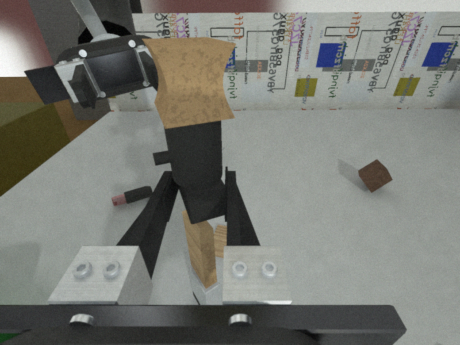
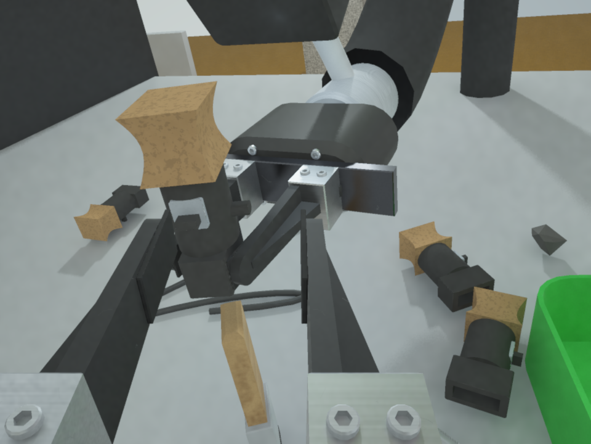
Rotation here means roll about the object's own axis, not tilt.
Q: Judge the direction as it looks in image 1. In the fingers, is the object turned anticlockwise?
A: Yes
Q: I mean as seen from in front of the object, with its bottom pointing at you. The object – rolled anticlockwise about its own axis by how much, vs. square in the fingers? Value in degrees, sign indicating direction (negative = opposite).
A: -22
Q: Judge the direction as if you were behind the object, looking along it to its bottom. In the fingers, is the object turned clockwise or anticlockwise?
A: Anticlockwise
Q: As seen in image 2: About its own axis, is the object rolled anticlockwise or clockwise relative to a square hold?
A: Anticlockwise
